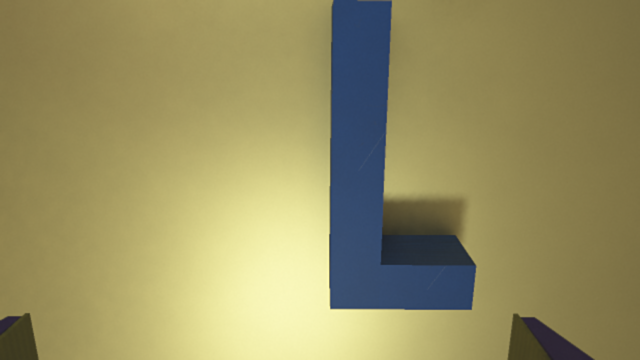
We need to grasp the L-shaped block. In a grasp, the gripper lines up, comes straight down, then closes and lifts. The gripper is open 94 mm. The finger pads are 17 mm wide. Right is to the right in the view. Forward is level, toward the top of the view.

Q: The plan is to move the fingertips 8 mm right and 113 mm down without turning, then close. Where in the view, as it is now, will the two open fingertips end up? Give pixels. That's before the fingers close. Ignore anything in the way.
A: [207, 186] and [428, 186]

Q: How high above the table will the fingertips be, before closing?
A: 15 mm

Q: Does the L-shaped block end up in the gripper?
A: Yes.

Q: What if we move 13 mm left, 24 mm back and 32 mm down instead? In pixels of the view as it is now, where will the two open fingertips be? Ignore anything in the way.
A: [70, 352] and [409, 352]
